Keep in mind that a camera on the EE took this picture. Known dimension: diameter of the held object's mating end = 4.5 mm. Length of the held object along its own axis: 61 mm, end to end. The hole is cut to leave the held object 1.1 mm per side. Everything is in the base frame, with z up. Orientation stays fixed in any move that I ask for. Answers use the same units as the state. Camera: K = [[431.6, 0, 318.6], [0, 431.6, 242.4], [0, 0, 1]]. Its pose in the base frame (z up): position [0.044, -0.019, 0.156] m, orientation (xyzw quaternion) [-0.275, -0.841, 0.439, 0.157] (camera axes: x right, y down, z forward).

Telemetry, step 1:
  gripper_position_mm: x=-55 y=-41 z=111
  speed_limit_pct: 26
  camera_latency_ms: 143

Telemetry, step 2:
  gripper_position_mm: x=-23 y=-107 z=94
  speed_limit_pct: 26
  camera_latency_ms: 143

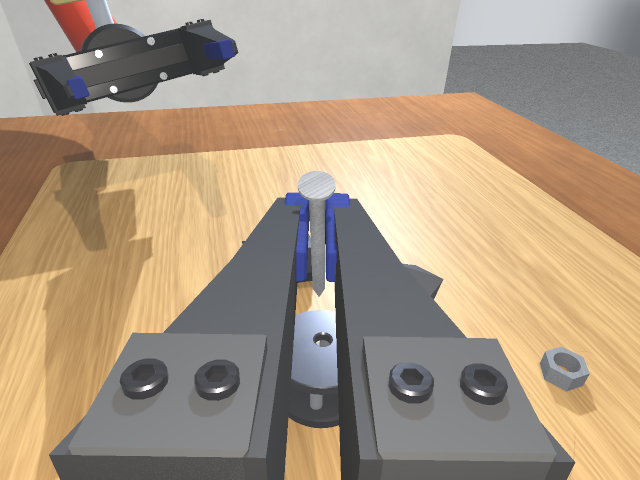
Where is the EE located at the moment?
x=-23 y=-107 z=94
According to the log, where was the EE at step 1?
x=-55 y=-41 z=111
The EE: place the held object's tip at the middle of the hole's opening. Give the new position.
x=-24 y=-105 z=71
